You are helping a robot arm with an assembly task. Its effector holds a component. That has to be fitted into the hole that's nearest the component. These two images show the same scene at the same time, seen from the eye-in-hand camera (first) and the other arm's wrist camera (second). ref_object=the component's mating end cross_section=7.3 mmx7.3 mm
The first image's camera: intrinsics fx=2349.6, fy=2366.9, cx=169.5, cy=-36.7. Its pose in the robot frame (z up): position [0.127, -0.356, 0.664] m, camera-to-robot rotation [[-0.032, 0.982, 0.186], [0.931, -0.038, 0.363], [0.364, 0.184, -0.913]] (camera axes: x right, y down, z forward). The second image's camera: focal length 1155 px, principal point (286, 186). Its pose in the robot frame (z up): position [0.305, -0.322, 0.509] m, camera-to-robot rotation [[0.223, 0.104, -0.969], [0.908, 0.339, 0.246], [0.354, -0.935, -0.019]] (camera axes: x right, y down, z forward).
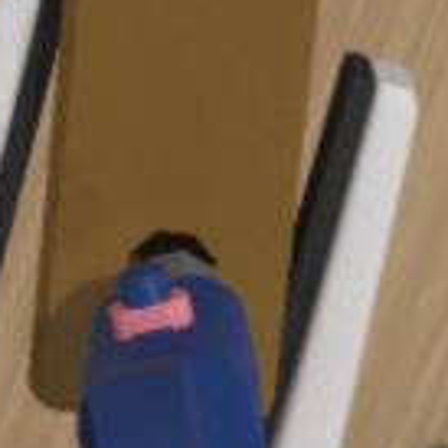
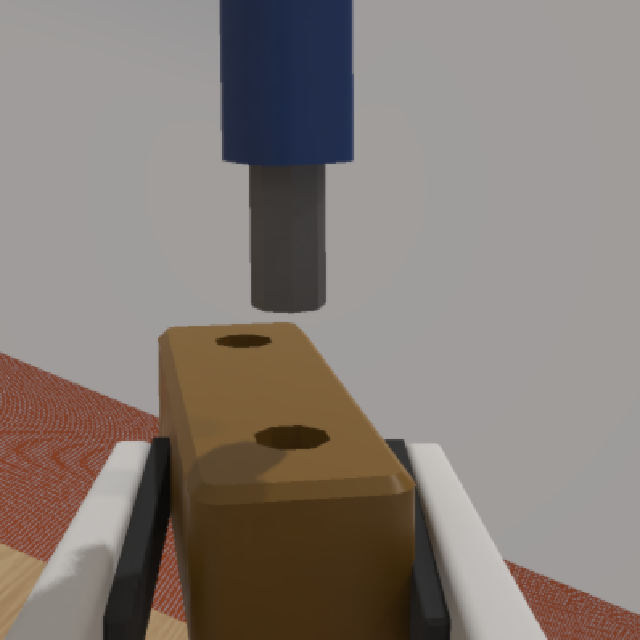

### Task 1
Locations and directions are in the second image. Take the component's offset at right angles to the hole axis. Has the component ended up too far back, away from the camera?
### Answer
Yes

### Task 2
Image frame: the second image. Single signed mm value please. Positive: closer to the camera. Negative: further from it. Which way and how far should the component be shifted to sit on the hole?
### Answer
2.6

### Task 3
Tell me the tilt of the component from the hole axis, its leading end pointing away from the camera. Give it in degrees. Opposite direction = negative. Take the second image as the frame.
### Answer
-1
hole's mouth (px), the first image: (171, 274)
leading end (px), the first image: (175, 296)
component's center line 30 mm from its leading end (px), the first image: (173, 434)
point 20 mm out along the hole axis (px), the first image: (170, 355)
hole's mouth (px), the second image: (291, 437)
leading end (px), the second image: (288, 305)
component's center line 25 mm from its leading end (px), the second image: (286, 66)
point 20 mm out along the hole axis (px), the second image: (291, 247)
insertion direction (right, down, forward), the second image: [0.00, 0.99, 0.11]
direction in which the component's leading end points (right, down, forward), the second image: [0.01, 1.00, 0.10]
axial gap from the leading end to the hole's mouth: 13.3 mm
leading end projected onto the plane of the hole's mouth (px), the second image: (289, 429)
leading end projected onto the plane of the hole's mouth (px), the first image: (175, 245)
